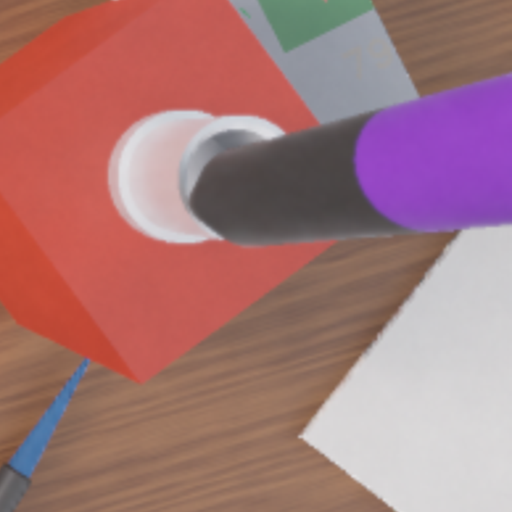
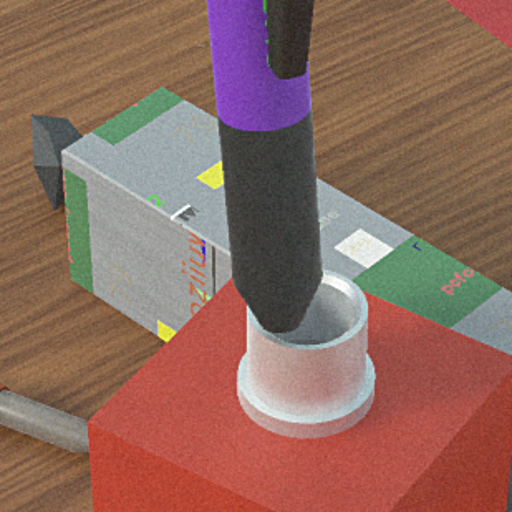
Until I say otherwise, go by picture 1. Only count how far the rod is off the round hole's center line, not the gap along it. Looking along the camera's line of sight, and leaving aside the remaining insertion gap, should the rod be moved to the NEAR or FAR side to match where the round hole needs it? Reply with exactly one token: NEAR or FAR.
FAR
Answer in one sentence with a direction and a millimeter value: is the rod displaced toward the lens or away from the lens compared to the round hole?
It is displaced 7 mm toward the lens.
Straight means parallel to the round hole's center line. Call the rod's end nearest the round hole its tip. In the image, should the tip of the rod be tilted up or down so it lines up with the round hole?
up
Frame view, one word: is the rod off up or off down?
down
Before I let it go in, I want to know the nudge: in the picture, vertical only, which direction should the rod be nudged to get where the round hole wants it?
Up
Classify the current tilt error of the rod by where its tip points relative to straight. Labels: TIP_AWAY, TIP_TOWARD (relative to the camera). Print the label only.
TIP_AWAY
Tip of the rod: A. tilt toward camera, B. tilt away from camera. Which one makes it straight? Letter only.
A
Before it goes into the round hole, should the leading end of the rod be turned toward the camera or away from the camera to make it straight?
toward
